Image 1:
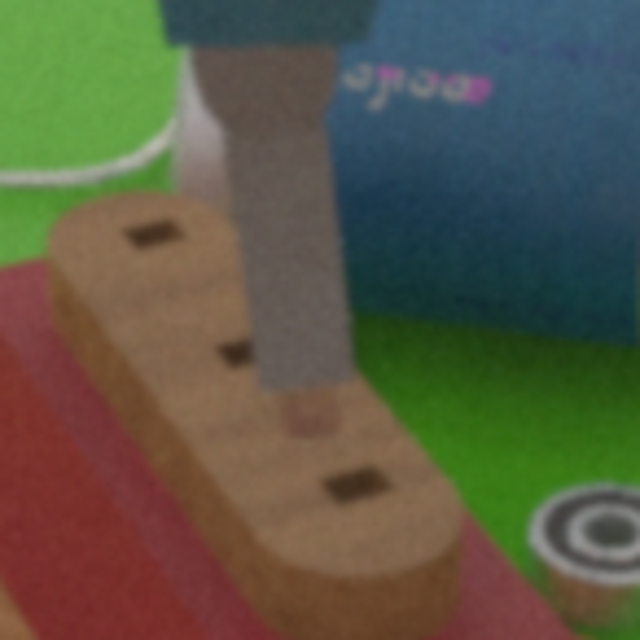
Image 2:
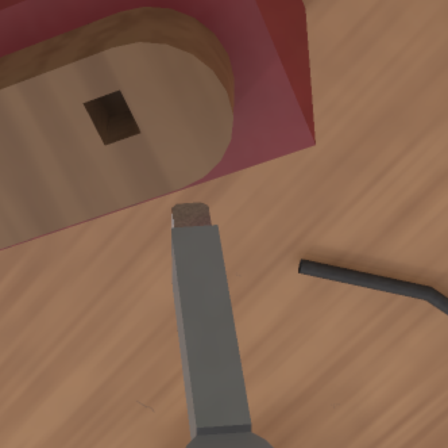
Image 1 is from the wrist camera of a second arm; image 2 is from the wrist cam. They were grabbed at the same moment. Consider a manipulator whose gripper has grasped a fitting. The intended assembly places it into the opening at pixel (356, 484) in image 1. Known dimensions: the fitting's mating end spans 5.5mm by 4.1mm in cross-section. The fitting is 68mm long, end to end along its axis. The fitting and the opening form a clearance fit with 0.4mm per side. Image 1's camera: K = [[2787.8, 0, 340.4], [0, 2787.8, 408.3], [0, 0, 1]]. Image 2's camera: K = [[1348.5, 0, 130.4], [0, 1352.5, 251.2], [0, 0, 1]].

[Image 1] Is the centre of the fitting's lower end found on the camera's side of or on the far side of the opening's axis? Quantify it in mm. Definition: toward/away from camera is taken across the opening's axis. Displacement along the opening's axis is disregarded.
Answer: Camera's side, 9.8 mm
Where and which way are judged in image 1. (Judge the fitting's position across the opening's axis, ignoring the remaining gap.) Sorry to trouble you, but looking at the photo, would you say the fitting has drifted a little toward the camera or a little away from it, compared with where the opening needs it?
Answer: toward
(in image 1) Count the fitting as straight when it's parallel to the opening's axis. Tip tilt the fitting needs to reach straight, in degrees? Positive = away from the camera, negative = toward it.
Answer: -8°
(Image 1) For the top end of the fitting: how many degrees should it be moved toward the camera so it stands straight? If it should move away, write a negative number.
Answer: -8°
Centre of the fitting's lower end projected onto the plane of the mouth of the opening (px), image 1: (312, 546)
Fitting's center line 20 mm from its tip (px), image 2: (206, 340)
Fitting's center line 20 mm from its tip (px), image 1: (290, 257)
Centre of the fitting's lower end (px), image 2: (188, 215)
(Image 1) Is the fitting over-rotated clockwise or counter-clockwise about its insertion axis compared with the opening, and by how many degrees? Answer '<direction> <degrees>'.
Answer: clockwise 22
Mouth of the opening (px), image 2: (112, 118)
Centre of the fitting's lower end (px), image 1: (312, 427)
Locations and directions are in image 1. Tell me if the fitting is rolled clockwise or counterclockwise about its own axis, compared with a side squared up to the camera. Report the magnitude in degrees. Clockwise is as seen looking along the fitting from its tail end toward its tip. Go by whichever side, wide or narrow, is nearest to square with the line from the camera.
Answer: Unclear from this view: somewhere between 27 degrees clockwise and 4 degrees counterclockwise. I'd look again from closer, or from another side.
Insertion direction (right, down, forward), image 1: [-0.01, 0.82, 0.57]
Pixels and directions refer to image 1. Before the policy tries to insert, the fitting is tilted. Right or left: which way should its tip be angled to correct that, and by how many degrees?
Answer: Left, 5 degrees
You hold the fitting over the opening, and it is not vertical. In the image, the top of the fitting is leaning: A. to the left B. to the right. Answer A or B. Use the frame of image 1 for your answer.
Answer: A
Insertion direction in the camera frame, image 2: [0.07, -0.57, 0.82]
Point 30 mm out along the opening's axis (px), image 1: (359, 216)
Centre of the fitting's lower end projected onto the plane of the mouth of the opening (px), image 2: (193, 153)
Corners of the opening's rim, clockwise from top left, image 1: (317, 479), (374, 463), (396, 490), (338, 506)
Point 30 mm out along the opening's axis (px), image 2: (86, 265)
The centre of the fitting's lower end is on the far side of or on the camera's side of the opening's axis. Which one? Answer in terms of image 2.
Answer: Far side
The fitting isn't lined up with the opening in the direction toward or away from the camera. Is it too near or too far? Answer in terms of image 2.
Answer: Too far
